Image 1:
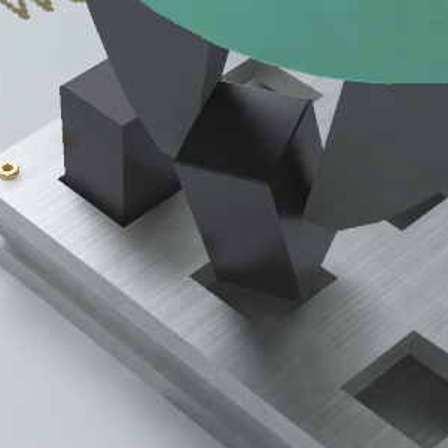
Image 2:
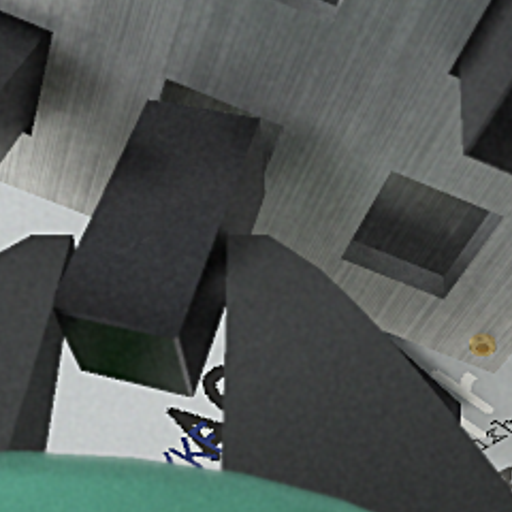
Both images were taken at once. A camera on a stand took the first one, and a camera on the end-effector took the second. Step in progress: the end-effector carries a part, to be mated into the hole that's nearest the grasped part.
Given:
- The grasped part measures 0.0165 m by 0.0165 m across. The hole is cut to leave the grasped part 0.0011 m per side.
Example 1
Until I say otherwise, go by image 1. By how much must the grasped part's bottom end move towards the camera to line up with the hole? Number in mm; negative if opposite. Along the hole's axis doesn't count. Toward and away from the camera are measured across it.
2.6
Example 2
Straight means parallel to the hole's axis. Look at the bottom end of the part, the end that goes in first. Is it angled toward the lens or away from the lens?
away
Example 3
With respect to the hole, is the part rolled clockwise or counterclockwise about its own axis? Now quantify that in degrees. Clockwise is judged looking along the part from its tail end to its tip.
19° counterclockwise
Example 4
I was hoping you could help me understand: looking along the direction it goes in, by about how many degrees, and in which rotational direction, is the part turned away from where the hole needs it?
19° counterclockwise
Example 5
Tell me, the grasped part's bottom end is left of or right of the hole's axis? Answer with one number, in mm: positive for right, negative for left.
2.3
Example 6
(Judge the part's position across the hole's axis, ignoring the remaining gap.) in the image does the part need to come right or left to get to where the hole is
left
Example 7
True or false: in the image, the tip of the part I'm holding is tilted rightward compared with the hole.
True
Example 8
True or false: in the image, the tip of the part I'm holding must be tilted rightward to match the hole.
False
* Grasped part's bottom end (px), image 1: [278, 254]
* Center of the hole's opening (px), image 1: [263, 277]
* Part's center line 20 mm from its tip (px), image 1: [259, 188]
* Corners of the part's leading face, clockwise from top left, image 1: [255, 205], [340, 226], [303, 304], [217, 281]
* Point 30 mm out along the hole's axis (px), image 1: [275, 145]
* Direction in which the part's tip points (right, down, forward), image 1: [0.29, 0.42, 0.86]
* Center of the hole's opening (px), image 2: [206, 152]
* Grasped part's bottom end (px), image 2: [209, 146]
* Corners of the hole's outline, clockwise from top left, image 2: [165, 78], [285, 127], [243, 220], [133, 176]
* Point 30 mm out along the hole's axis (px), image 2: [158, 277]
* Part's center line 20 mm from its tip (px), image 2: [165, 255]
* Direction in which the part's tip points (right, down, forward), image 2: [0.28, -0.82, 0.50]
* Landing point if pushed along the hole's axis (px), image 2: [214, 135]
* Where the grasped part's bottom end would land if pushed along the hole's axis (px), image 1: [277, 267]
